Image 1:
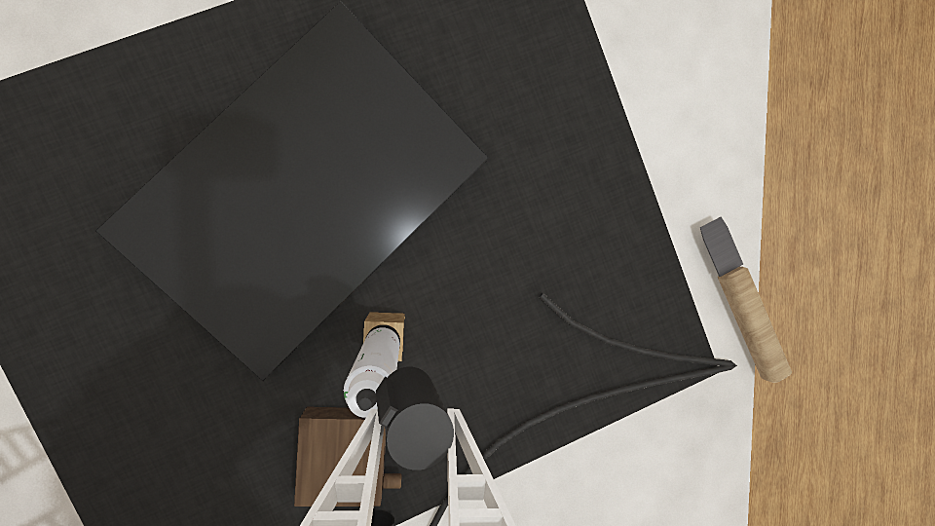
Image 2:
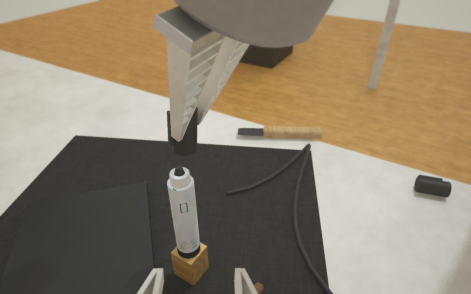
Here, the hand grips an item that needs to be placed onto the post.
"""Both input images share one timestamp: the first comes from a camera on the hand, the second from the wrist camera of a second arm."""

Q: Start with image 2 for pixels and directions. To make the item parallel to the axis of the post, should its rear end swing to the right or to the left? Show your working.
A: Leading end at (184, 149)
10 mm back along its center line: (184, 137)
If it were straight, that would be at (183, 137)
The difference has a component of 1.2 px to the right
At about 1.5 px/mm, that's 1.2 / 1.5 = 0.8 mm
Its rear end leans asin(0.8 / 10) = 5° that way, so its leading end points to the left
=> Left
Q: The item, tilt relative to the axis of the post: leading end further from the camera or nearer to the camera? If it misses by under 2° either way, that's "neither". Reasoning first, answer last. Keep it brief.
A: If it were straight, the item would be seen about 55° from end-on
It's seen about 60° from end-on
Its rear end leans 60 - 55 = 5° further from the camera, so its leading end points nearer to the camera
=> Nearer
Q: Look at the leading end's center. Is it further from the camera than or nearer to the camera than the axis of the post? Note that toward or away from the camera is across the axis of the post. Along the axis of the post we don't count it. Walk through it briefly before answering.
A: Image 2: leading end at (184, 149), post at (178, 167)
Image 1: leading end at (407, 392), post at (364, 404)
Let g be the gap along the axis, d the offset away from image 2's camera, and s the offset to the right in image 2
s ≈ 5.4 mm
In image 2 it looks 11.5 mm out along the axis: 0.79 g + 0.62 d - 0.01 s = 11.5
In image 1 it looks -6.6 mm out along the axis: 0.38 g - 0.77 d + 0.51 s = -6.6
Solving: g = 3.7 mm, d = 14.0 mm
=> Further
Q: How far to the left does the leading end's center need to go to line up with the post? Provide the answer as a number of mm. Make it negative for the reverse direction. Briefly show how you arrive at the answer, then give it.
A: Leading end at (184, 149), post at (178, 167)
Gap along the axis ≈ 3.8 mm
Pushed straight on, it lands at (185, 154)
Its miss has a component of 8.0 px to the right
Scale that way ≈ 1.49 px/mm
Offset = 8.0 / 1.49 = 5.4 mm
=> 5.4
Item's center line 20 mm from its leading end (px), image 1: (415, 418)
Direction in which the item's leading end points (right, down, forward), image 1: [-0.23, -0.05, 0.97]
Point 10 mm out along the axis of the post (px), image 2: (177, 155)
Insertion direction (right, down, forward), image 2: [0.00, 0.82, 0.58]
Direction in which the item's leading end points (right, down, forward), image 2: [-0.06, 0.87, 0.49]
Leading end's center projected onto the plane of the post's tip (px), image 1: (407, 388)
